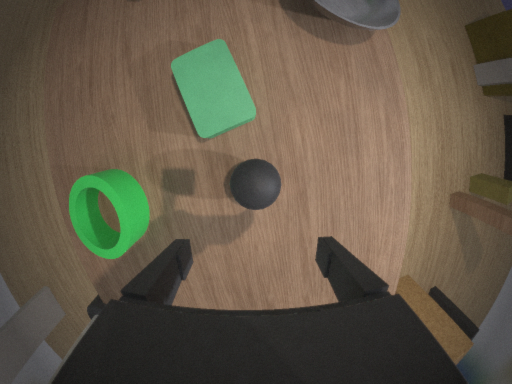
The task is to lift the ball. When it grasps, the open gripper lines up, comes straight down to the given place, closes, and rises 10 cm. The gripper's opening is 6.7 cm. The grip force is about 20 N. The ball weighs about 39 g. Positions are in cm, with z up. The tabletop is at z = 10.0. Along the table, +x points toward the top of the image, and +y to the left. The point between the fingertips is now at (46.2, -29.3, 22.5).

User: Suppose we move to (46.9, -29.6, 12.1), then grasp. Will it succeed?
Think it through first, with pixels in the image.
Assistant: Open fingertips: (222, 192) and (289, 190)
Their height above the table: 2.1 cm
Way in: clear.
The fingers overlap it by 2.9 cm from their tips.
Width at the pads: 4.9 cm
Once gripped, the pads press on it about 10° from head-on.
Weight: about 39 g
Center of mass: (255, 184), 0.8 cm horizontally from the middle of where it's gripped
The pads can hold that.
Answer: Yes.
